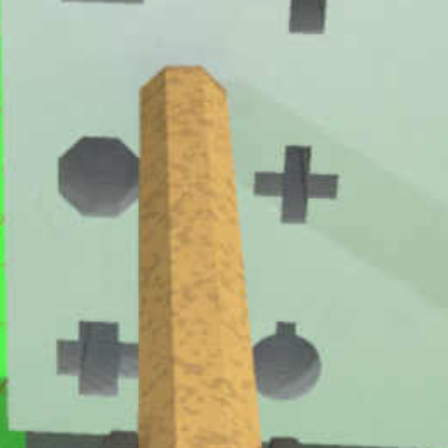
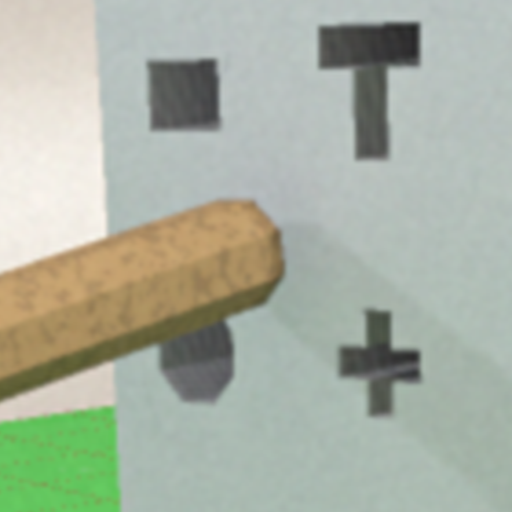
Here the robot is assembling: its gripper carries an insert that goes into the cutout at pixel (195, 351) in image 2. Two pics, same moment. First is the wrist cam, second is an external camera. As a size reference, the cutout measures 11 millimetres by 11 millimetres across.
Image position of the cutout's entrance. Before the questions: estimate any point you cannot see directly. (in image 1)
(100, 177)

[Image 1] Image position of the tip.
(182, 103)

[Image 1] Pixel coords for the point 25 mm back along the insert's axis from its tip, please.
(186, 197)

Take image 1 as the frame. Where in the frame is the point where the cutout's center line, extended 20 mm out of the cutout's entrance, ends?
(87, 237)

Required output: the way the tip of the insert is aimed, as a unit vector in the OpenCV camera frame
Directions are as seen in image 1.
[0.00, -0.56, 0.83]

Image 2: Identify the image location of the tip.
(247, 249)

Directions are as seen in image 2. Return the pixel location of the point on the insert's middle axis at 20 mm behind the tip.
(113, 297)

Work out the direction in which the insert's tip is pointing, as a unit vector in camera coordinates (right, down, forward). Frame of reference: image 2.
[0.73, -0.31, 0.60]

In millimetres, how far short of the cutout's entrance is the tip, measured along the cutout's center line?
2 mm

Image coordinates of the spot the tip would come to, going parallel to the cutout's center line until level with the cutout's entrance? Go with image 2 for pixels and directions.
(263, 247)

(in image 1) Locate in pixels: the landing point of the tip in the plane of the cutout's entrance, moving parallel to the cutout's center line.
(182, 97)

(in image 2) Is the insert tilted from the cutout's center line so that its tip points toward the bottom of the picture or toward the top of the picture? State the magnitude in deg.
6.9 deg up

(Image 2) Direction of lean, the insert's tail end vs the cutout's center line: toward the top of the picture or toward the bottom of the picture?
down

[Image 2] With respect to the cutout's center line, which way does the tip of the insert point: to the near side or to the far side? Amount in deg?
2.0 deg to the far side

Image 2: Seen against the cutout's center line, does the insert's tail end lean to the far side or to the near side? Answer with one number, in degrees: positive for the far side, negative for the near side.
-2.0

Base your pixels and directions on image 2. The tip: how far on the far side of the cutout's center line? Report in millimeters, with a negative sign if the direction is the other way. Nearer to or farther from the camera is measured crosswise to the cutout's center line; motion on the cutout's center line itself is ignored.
-12

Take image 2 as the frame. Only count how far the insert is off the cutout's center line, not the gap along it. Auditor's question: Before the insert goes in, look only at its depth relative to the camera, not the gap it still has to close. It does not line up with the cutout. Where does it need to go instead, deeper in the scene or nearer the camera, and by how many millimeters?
Deeper in the scene, 12 mm
